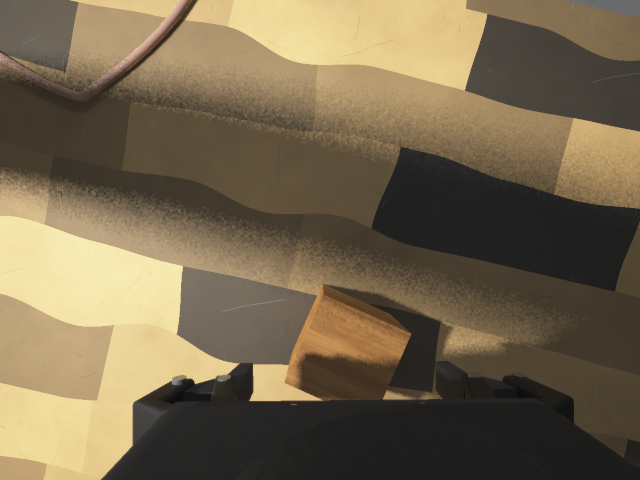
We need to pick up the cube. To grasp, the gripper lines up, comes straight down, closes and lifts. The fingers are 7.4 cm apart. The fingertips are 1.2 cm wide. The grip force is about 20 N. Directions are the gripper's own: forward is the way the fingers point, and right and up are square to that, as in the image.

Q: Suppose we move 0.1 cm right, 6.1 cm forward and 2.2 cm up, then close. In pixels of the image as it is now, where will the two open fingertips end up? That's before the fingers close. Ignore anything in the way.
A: (275, 298) and (400, 297)

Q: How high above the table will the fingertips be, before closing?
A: 2.0 cm

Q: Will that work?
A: No
